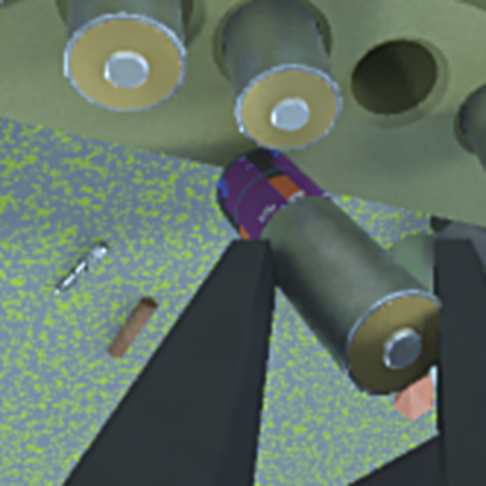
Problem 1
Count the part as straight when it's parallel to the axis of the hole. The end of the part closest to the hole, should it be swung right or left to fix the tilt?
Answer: It should be swung right.
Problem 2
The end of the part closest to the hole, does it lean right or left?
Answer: It leans left.
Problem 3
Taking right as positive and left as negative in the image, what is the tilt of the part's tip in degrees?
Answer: -17.0°
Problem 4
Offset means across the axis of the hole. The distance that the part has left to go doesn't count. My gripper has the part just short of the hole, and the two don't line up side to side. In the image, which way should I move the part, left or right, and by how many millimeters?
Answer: Right, 26.9 mm
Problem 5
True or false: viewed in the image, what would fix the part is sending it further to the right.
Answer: True
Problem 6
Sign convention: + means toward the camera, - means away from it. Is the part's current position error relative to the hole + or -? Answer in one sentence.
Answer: The error is -.
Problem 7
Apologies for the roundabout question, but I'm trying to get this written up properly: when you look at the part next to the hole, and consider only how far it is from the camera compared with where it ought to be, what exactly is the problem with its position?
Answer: It's too far from the camera
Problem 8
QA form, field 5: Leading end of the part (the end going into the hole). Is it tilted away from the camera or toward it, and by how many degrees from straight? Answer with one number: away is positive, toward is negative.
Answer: 13.3°
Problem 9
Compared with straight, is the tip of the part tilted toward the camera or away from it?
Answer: The tip is tilted 13.3° away from the camera.
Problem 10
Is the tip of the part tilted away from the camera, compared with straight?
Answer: Yes
